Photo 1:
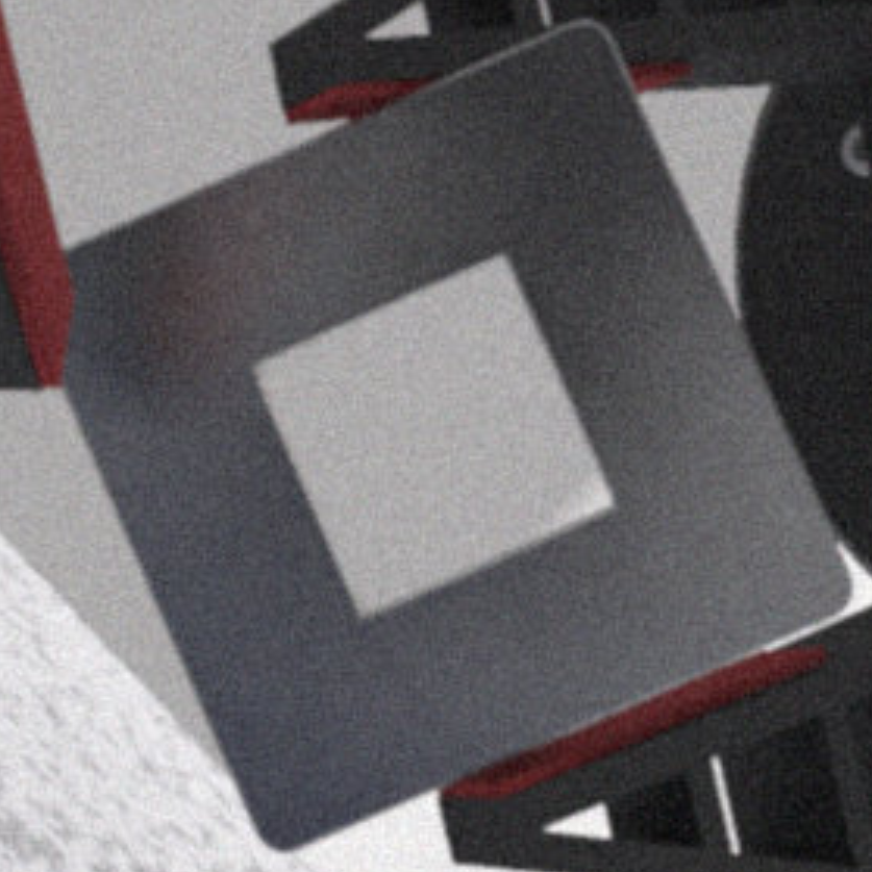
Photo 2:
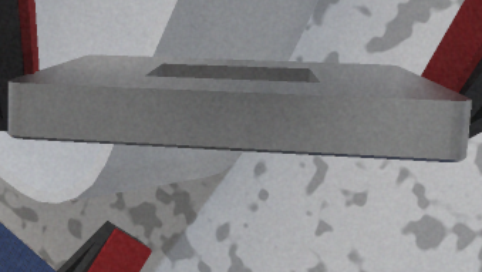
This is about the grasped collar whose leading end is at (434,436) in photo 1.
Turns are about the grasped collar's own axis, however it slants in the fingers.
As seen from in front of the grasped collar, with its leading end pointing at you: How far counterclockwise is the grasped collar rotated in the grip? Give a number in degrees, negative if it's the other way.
11
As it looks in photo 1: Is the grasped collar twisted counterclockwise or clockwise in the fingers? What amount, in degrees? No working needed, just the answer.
11° counterclockwise
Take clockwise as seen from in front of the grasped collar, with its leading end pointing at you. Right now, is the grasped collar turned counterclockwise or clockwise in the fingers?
counterclockwise
